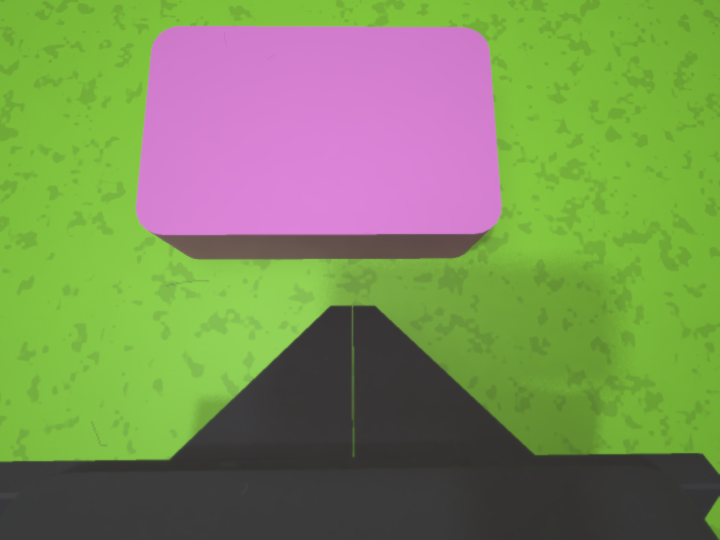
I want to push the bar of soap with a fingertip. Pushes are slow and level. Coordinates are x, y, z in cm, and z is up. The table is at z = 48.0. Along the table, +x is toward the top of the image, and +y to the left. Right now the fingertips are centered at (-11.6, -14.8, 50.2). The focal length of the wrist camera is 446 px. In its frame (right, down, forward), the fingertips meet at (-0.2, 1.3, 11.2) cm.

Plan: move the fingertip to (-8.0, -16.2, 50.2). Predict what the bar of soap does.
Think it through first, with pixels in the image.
The push goes from (352, 323) to (406, 188).
In the image, it goes mostly up.
The center of mass is at (324, 149). Projected to the push's height, it's at (322, 134).
The push's line passes right of the center of mass.
Pushing up, right of the center of mass, turns it counterclockwise.
Answer: It slides, and turns counterclockwise by about 15° (seen from above).
